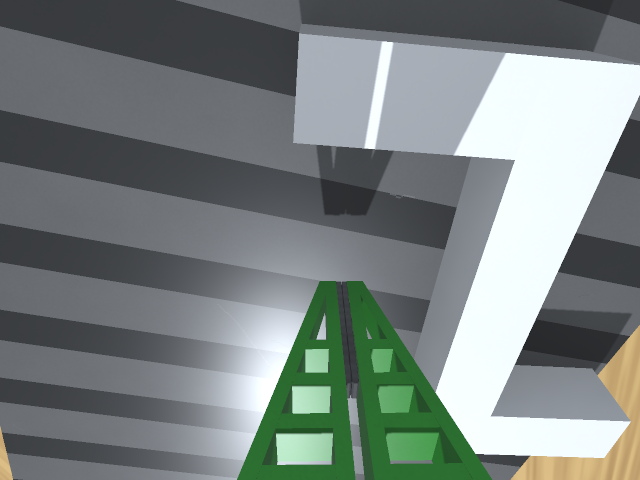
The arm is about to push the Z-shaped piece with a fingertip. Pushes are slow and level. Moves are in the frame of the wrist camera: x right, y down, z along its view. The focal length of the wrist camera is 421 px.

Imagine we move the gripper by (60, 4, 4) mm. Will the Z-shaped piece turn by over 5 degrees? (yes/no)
no

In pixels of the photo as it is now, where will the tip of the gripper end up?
(532, 300)

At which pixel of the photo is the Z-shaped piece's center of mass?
(485, 288)

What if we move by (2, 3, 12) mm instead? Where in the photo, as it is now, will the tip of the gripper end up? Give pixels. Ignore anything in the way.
(343, 292)
